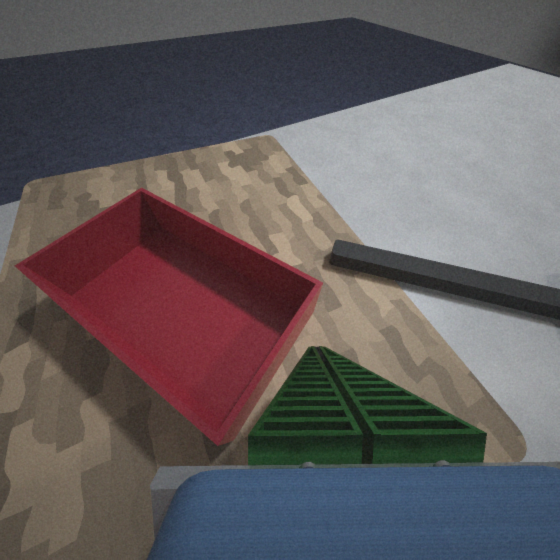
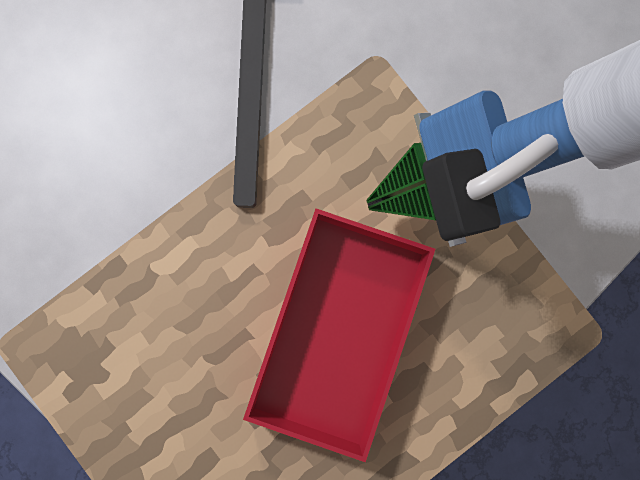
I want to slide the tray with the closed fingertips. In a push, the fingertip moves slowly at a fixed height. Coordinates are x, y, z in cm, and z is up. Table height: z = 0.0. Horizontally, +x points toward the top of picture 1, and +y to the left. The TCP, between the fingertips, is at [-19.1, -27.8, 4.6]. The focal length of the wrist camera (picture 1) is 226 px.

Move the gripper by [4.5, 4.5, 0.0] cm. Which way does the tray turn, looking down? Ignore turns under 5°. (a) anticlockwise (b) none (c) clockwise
a

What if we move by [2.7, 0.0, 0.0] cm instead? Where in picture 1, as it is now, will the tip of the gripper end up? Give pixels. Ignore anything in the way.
[312, 317]

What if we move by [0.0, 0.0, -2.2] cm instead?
[311, 366]
